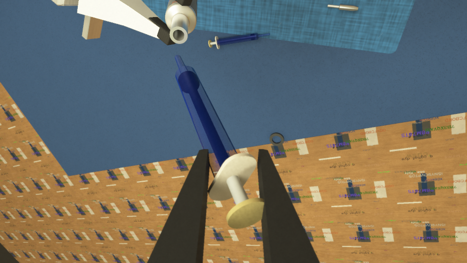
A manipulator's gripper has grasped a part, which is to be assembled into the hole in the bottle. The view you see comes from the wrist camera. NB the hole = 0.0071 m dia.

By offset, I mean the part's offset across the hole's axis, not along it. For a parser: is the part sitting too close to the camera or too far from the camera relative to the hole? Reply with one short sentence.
It is too far from the camera.
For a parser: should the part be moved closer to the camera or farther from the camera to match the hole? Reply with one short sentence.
It should be moved closer to the camera.
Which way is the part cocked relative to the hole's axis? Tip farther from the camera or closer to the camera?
farther
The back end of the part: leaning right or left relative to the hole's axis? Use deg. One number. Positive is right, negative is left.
14.0
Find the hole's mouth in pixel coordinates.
(178, 35)
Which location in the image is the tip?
(177, 57)
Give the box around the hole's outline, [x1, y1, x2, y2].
[172, 29, 184, 40]
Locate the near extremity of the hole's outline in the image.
(179, 29)
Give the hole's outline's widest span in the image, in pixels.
12 px
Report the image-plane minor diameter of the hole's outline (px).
11 px
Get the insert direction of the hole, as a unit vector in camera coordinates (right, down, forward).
[-0.09, -0.69, 0.72]
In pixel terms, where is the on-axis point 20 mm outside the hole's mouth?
(176, 50)
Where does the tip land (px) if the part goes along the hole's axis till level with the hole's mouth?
(178, 51)
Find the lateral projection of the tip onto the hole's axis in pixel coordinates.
(177, 40)
